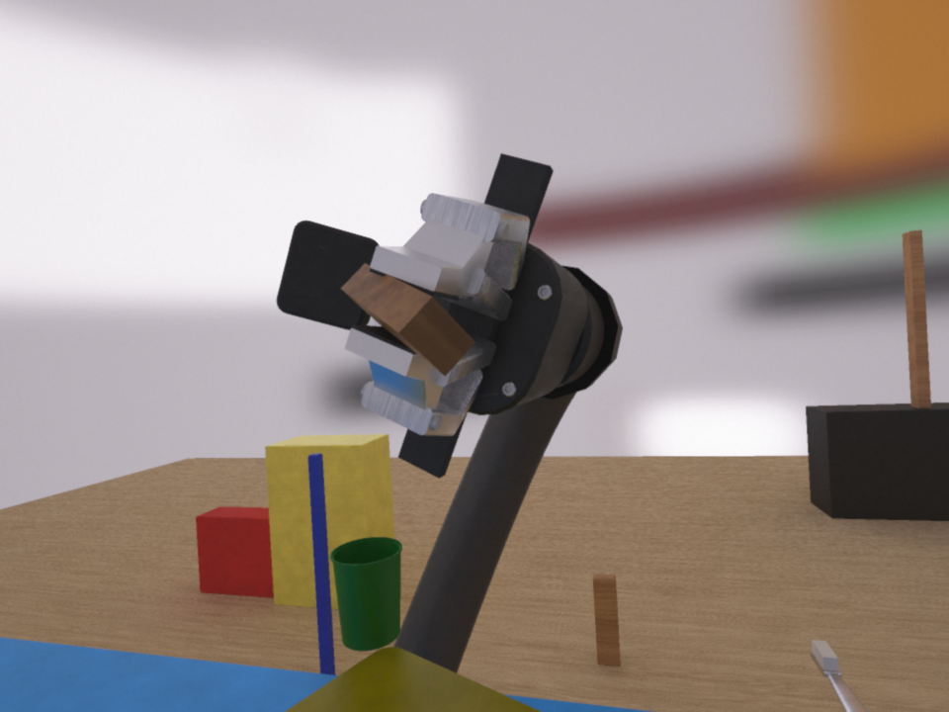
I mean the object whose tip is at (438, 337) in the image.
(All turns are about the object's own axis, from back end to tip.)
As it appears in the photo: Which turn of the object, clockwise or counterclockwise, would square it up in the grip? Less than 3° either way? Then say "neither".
Counterclockwise

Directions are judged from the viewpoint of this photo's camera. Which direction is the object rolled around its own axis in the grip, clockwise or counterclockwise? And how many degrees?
Clockwise, 27°
